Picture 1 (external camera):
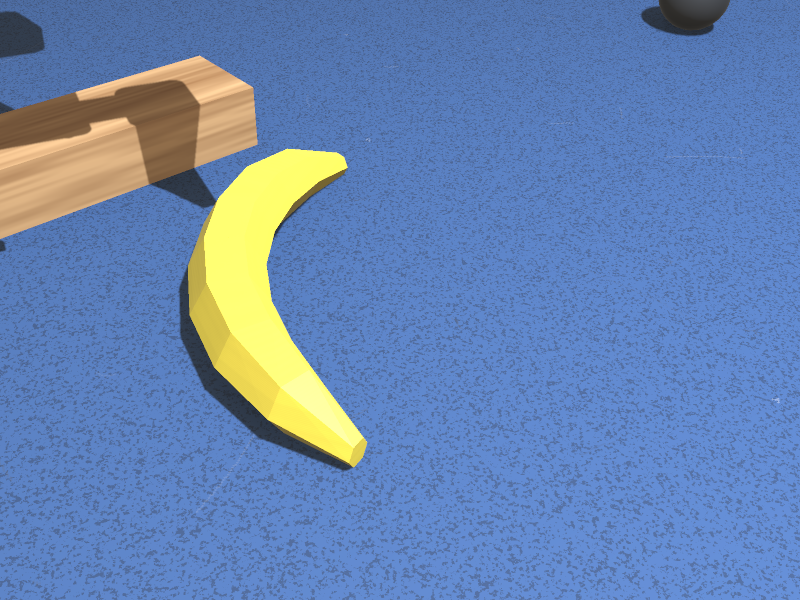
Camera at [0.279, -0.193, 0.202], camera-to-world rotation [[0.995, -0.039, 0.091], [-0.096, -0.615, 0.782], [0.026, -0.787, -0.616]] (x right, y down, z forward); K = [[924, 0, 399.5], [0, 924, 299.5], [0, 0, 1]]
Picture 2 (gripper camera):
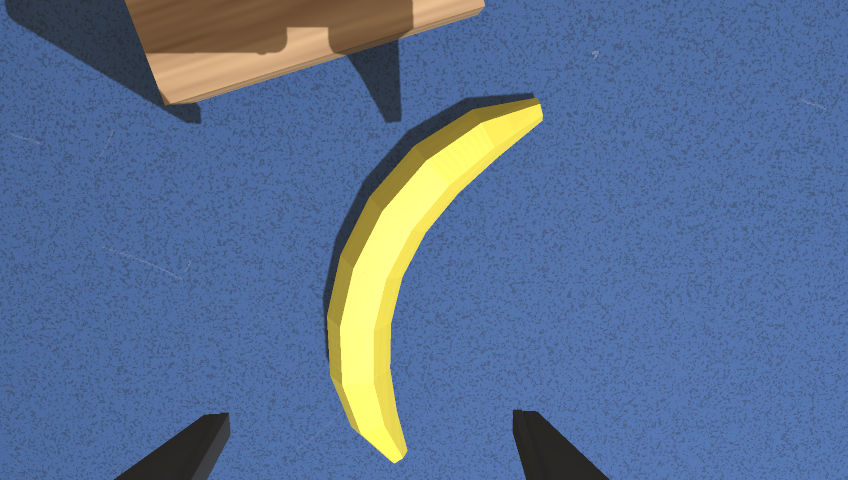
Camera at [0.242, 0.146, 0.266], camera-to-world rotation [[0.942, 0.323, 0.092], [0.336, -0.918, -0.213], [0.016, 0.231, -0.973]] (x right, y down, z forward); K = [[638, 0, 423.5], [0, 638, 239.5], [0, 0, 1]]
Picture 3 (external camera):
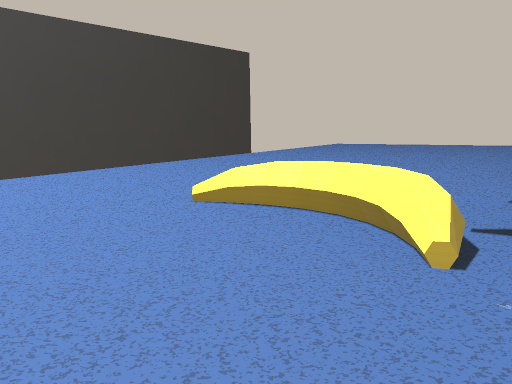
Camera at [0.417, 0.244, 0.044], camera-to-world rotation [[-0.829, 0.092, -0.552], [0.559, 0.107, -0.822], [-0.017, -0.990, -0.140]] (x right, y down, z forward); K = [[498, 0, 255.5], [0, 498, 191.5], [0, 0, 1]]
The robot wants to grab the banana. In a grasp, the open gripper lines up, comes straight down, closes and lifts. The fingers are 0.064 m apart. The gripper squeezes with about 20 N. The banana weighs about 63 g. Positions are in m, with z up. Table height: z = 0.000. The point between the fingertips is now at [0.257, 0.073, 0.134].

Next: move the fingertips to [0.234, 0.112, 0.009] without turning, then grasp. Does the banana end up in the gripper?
No.
